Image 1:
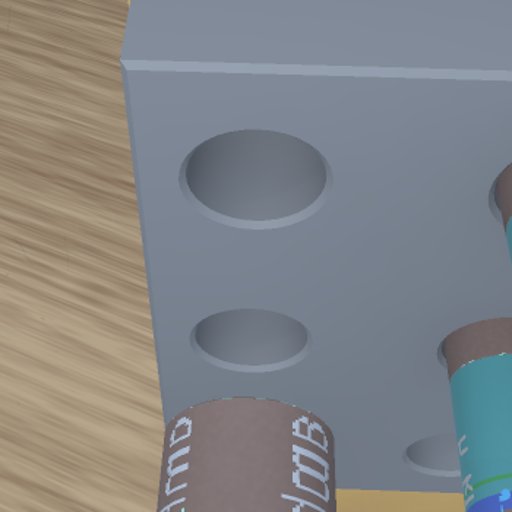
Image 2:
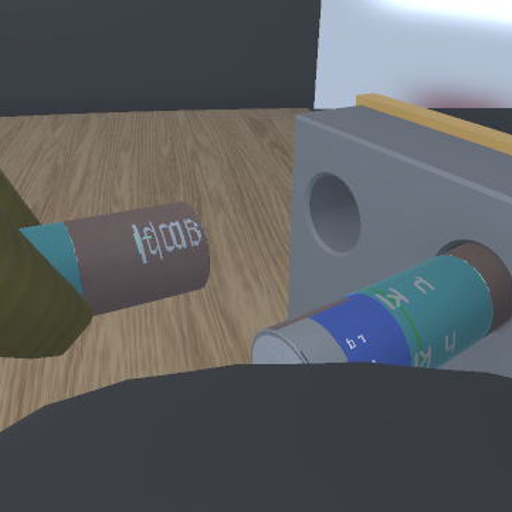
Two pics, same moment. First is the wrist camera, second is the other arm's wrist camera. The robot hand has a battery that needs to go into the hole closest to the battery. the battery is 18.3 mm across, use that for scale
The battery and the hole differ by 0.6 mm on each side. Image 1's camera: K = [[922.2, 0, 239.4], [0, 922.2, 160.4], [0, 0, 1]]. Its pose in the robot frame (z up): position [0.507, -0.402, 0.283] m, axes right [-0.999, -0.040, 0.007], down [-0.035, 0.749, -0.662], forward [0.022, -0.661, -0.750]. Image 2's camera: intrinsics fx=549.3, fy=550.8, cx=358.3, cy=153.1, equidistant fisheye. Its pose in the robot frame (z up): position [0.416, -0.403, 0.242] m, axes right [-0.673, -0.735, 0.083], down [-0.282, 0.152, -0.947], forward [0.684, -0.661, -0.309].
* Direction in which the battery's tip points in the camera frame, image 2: [0.73, -0.11, 0.68]
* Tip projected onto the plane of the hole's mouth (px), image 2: [331, 206]
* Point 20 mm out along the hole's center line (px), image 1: [252, 307]
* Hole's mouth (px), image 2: [331, 215]
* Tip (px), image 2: [190, 245]
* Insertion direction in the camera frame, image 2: [0.73, -0.15, 0.66]
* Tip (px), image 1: [249, 437]
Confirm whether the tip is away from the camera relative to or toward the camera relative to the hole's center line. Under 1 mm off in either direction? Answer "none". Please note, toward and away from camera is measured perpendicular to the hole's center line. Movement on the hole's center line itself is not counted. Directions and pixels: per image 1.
Toward
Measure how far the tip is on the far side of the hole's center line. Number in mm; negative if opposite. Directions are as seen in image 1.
-2.3
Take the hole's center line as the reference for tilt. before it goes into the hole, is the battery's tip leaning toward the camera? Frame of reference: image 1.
no
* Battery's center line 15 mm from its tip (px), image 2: [121, 259]
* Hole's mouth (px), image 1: [255, 182]
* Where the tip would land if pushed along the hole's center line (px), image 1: [256, 171]
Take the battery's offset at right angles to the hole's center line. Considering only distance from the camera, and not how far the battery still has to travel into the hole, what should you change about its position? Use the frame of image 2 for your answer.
Move it farther from the camera
